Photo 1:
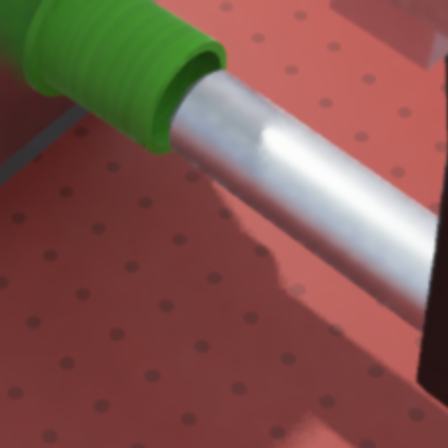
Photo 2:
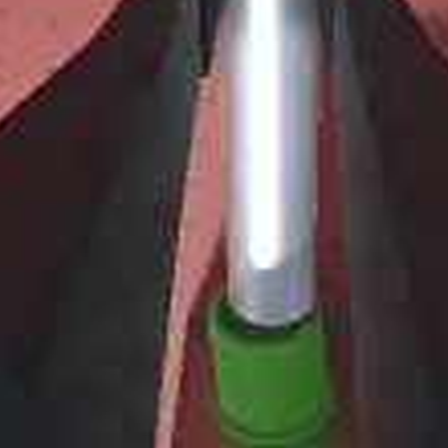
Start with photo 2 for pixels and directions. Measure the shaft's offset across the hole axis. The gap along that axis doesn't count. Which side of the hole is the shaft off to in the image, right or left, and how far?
Right, 1.4 mm
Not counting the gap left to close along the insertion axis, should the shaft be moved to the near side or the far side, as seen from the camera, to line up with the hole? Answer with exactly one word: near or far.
far
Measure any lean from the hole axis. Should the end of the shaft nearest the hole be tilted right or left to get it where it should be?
right
